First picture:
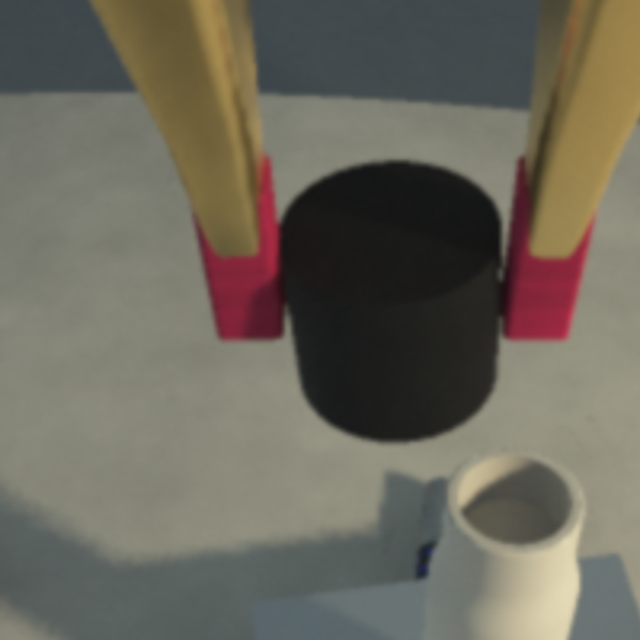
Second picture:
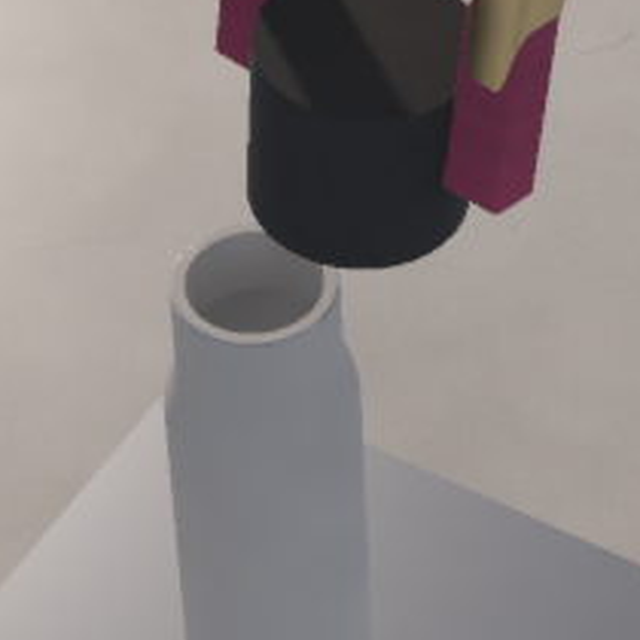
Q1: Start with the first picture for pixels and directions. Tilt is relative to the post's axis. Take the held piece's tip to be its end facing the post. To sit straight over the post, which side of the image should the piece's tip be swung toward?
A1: Left
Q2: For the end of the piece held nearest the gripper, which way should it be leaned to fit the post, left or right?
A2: right
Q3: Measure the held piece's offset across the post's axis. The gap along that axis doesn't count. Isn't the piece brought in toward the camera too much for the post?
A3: Yes
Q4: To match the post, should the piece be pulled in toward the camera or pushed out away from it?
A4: Pushed out
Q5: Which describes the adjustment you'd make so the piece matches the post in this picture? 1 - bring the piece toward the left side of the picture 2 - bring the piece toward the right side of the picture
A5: 2
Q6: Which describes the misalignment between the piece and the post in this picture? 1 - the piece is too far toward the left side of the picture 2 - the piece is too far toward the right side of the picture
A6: 1
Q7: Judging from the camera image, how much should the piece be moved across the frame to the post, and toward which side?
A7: 18.9 mm toward the right
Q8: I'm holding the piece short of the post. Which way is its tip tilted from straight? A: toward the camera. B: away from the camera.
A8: B
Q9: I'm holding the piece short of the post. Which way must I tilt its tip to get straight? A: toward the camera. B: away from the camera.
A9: A
